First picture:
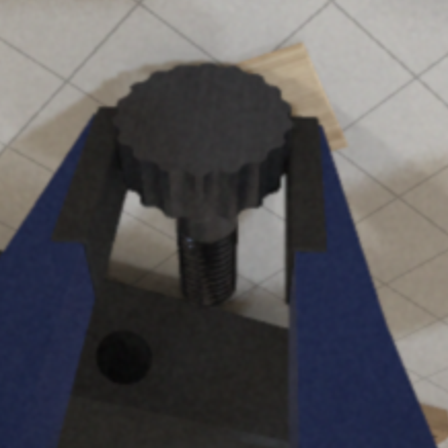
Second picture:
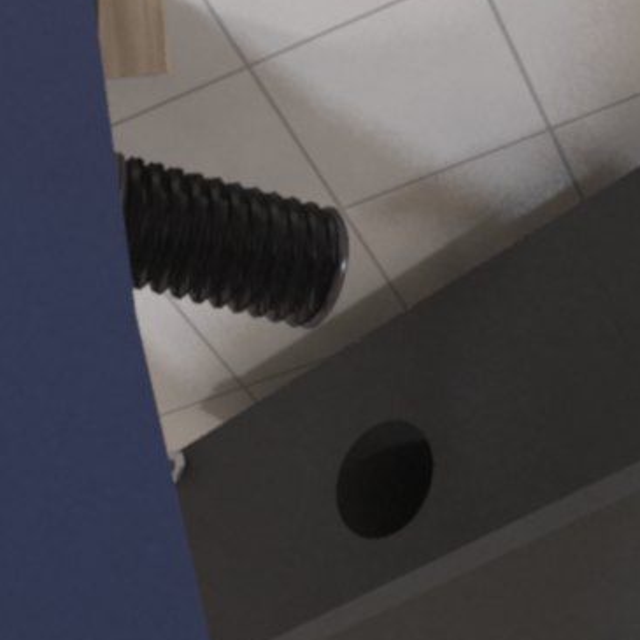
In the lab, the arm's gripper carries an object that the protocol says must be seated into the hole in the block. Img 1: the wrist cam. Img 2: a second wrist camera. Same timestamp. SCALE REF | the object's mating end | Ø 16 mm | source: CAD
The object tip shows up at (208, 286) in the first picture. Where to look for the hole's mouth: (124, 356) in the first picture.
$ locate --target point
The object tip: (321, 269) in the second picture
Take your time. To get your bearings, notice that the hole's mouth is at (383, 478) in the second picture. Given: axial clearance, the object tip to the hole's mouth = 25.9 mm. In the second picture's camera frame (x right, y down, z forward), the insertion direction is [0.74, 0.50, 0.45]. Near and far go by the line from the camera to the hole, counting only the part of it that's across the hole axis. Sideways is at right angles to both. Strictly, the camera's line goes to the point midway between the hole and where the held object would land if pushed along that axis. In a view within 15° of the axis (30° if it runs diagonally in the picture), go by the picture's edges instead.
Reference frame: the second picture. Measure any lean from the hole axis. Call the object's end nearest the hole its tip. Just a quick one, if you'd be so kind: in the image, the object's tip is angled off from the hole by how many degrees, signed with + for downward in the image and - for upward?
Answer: -17°

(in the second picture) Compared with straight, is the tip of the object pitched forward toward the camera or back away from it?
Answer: The tip is pitched forward toward the camera.

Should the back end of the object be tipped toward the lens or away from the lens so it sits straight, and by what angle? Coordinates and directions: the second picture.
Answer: Toward the lens, 15°
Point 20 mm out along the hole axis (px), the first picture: (146, 322)
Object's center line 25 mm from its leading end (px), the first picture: (207, 228)
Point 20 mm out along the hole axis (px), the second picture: (280, 418)
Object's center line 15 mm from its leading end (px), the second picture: (210, 241)
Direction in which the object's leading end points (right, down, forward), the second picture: [0.94, 0.25, 0.22]
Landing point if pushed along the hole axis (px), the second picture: (450, 355)
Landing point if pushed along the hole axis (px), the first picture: (177, 331)

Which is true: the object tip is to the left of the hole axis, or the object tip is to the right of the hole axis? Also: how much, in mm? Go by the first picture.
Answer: 8.7 mm right
